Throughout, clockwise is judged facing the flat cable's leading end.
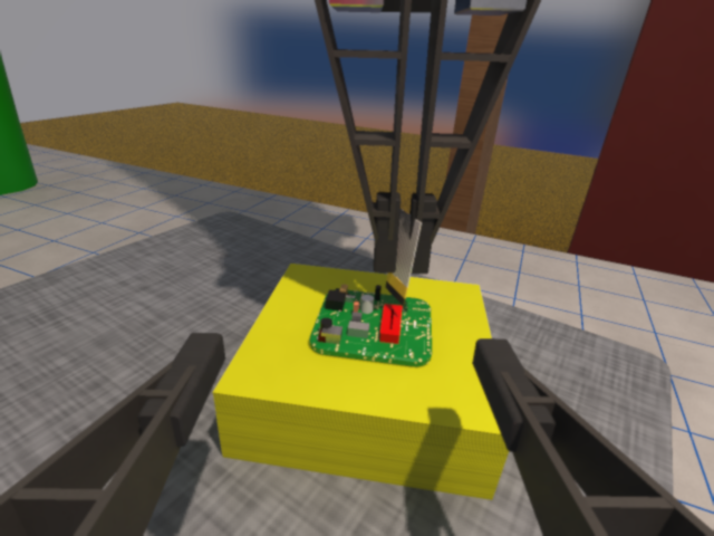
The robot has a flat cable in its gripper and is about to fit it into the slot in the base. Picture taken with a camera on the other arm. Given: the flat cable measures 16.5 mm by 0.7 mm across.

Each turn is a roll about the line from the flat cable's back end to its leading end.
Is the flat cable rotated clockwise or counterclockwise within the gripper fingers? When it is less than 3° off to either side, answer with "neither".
Clockwise
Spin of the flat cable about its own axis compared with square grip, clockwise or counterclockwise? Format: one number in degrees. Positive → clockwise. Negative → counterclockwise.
29
